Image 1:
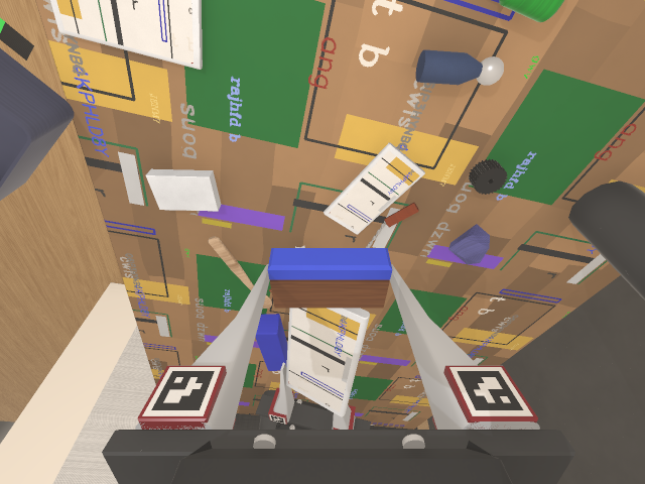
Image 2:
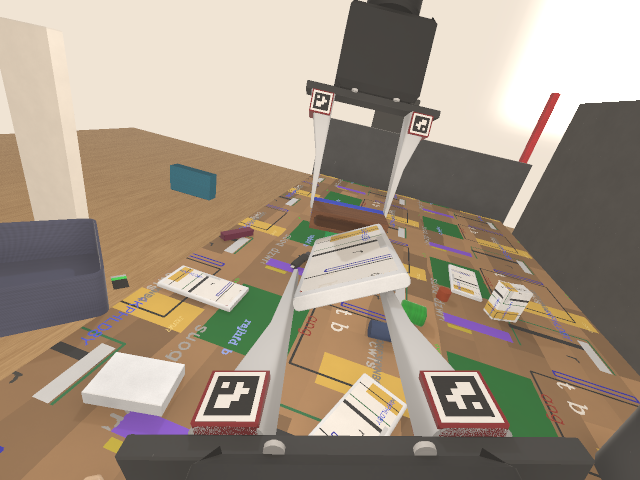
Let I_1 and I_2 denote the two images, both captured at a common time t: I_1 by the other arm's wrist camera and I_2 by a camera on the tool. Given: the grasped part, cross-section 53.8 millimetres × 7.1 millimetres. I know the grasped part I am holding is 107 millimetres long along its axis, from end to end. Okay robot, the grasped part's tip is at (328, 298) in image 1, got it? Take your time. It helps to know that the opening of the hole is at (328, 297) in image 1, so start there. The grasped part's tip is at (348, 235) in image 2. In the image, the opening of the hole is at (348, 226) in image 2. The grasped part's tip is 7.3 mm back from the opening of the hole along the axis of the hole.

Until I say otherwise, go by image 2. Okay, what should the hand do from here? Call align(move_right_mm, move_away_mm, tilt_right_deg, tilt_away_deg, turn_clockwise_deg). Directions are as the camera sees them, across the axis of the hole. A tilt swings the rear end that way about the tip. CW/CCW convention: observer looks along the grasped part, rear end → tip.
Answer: align(1.4, -4.2, 1, 12, 28)

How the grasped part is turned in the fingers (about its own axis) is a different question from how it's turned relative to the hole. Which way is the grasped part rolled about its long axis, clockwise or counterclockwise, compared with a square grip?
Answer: Counterclockwise
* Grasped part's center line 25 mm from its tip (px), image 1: (324, 326)
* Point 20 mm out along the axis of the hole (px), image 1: (328, 316)
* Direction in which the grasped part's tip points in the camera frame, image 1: [0.10, -0.84, -0.53]
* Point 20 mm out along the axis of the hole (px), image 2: (350, 237)
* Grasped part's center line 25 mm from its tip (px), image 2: (348, 244)
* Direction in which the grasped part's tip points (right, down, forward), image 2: [0.08, -0.25, 0.96]
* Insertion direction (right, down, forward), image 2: [0.03, -0.45, 0.89]
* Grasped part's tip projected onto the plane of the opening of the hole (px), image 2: (347, 231)
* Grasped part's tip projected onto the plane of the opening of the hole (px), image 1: (329, 291)
